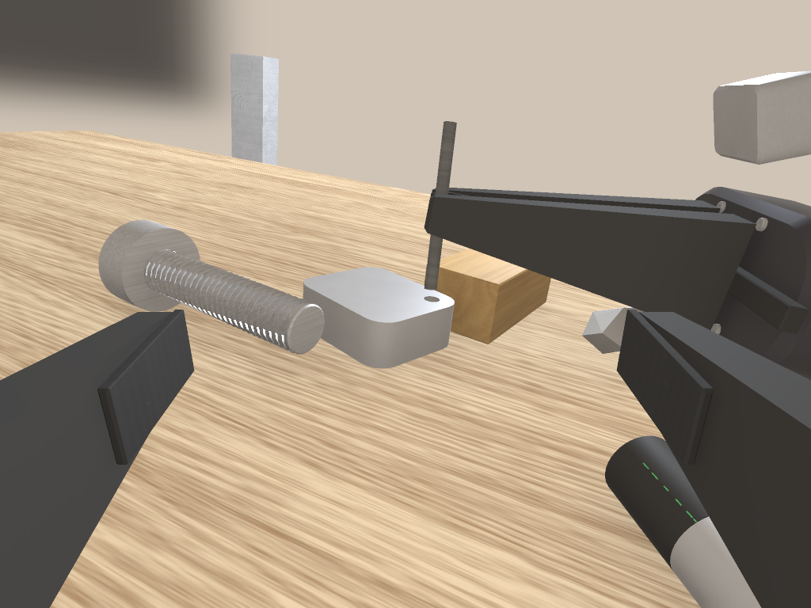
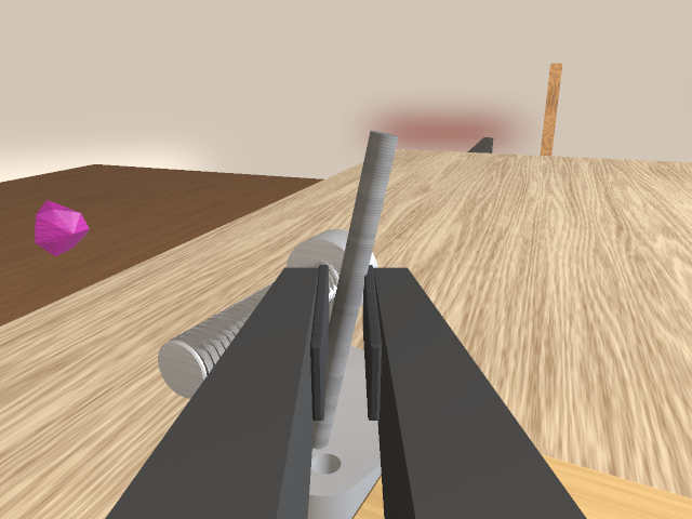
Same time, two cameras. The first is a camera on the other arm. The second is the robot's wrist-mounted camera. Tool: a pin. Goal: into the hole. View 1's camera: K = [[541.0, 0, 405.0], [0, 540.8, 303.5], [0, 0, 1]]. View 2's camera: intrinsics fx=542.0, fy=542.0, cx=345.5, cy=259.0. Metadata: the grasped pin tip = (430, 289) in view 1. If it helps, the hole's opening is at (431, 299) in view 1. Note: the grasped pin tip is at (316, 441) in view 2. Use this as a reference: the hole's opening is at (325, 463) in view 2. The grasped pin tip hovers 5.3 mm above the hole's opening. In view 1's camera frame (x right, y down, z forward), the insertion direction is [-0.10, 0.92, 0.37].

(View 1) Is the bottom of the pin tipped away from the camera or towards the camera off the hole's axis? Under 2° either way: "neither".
towards

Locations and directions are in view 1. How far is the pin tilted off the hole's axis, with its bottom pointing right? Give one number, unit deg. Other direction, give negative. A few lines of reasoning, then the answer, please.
Bottom at (430, 289)
50 mm back along its center line: (444, 170)
If it were straight, that would be at (445, 171)
The difference has a component of 1.2 px left
At about 2.46 px/mm, that's 1.2 / 2.46 = 0.5 mm
Its top leans asin(0.5 / 50) = 1° that way, so its bottom points right
Answer: 1

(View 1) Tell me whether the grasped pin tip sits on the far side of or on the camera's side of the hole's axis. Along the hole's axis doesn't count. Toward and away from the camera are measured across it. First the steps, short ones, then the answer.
View 1: bottom at (430, 289), hole at (431, 299)
View 2: bottom at (316, 441), hole at (325, 463)
Let g be the gap along the axis, d the offset away from view 1's camera, and s the offset to the right in view 1
s ≈ -1.1 mm
In view 1 it looks 4.2 mm out along the axis: 0.94 g + 0.35 d = 4.2
In view 2 it looks -2.1 mm across the axis (right is positive): 1.0 d - 0.03 s = -2.1
Solving: g = 5.3 mm, d = -2.1 mm
Answer: camera's side

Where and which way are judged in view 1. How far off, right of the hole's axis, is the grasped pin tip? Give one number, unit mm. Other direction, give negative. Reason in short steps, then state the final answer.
Bottom at (430, 289), hole at (431, 299)
Gap along the axis ≈ 5.3 mm
Pushed straight in, it lands at (429, 300)
Its miss has a component of 2.6 px left
Scale that way ≈ 2.29 px/mm
Offset = 2.6 / 2.29 = 1.1 mm
Answer: -1.1

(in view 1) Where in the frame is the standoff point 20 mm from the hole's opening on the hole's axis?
(437, 255)

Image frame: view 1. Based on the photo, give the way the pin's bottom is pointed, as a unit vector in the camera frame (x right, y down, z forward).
[-0.11, 0.98, 0.17]

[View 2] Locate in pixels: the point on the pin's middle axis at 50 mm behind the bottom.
(362, 231)

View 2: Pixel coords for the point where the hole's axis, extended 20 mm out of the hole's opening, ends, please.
(324, 386)

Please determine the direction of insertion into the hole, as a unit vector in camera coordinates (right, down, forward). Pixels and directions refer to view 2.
[0.00, 0.95, 0.32]

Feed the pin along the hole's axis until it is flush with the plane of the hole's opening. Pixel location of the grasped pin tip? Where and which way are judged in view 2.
(316, 460)

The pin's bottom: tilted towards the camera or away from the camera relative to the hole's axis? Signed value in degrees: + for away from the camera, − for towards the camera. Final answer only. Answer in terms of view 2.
0
